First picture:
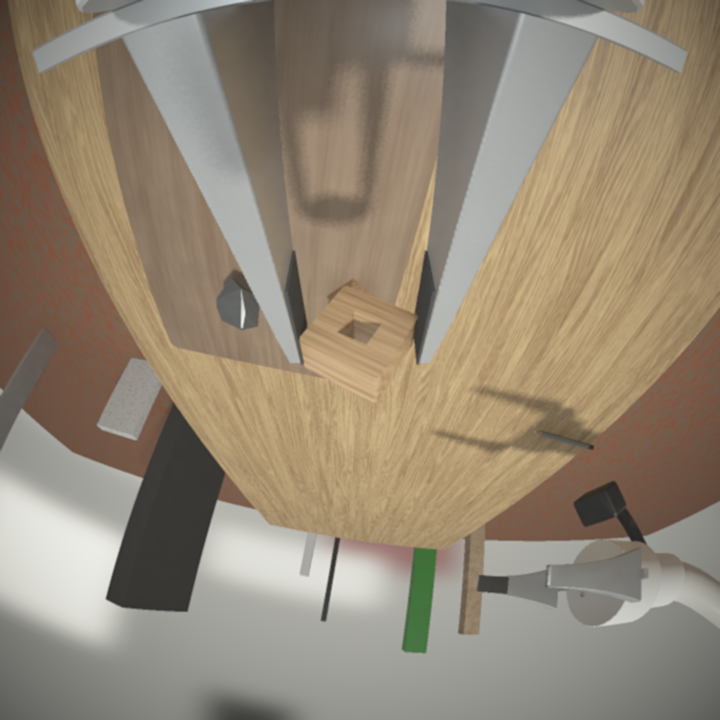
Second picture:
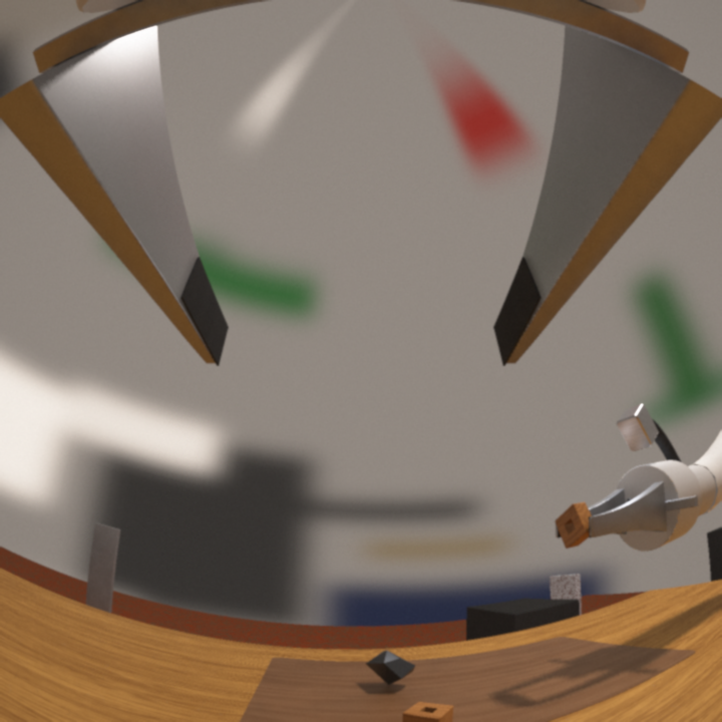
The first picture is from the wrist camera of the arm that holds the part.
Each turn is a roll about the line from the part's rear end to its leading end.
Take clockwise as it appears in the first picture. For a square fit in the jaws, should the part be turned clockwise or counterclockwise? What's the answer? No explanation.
Counterclockwise

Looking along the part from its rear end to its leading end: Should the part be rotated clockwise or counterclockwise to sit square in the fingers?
Counterclockwise

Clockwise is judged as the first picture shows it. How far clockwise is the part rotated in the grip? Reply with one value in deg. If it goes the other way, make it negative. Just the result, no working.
30

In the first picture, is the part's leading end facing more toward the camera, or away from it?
Away

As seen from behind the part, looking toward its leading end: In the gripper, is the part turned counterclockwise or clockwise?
Clockwise
